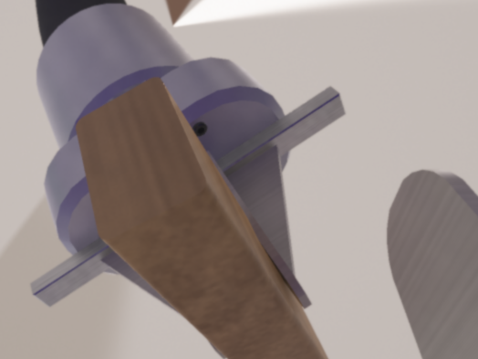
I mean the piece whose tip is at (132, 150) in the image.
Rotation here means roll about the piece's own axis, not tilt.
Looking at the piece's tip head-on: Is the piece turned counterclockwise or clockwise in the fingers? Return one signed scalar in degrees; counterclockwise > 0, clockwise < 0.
-8
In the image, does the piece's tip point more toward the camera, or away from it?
toward
